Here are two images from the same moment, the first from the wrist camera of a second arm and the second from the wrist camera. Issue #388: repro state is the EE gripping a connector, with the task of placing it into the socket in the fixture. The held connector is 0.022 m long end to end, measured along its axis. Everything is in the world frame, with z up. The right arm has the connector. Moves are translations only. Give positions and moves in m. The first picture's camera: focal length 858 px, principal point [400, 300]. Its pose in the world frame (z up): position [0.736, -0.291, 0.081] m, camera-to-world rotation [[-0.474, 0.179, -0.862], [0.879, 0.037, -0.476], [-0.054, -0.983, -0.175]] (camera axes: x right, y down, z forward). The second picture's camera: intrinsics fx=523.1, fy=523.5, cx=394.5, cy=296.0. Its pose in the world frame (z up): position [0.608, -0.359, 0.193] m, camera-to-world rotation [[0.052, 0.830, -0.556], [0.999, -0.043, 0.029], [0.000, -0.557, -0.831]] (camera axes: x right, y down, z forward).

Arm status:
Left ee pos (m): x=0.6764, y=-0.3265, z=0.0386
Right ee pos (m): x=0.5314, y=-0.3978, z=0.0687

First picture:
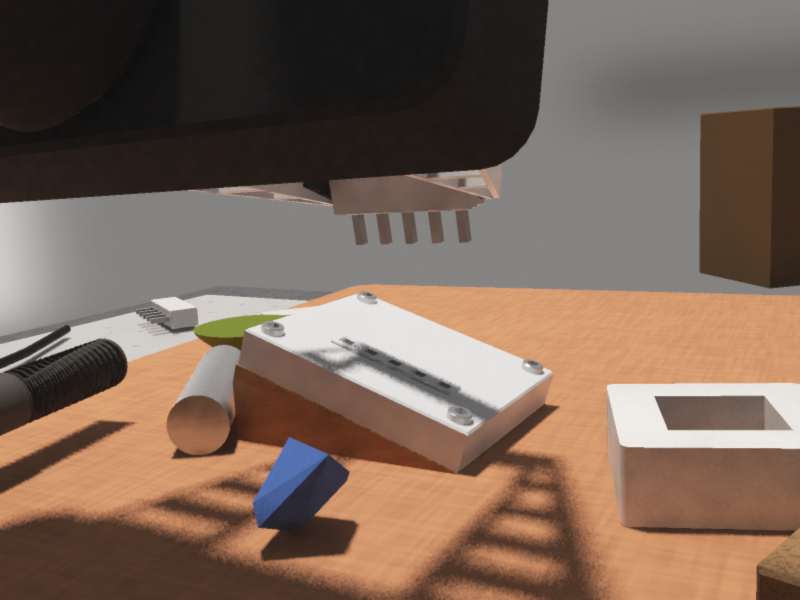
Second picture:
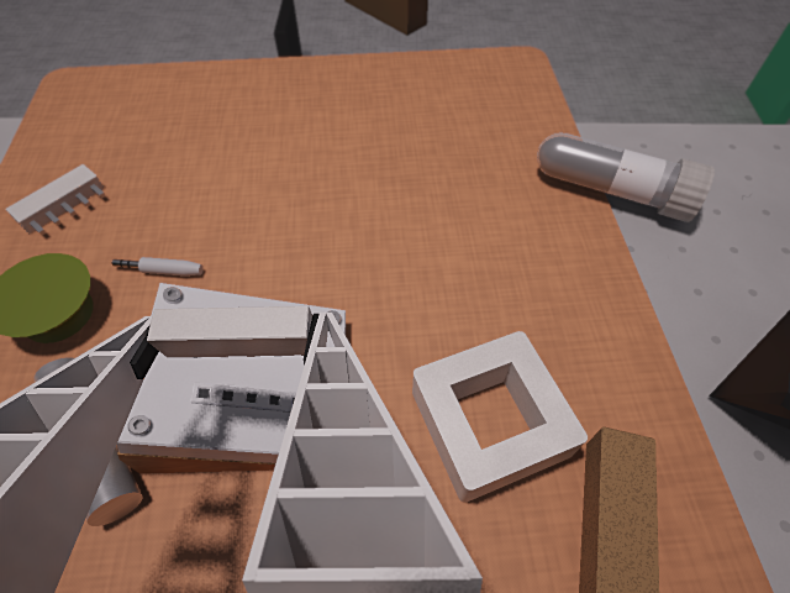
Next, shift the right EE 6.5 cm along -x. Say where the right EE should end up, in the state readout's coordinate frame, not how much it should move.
x=0.4664, y=-0.3978, z=0.0687

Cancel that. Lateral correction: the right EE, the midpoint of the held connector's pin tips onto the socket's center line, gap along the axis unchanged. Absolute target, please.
x=0.5312, y=-0.3948, z=0.0677
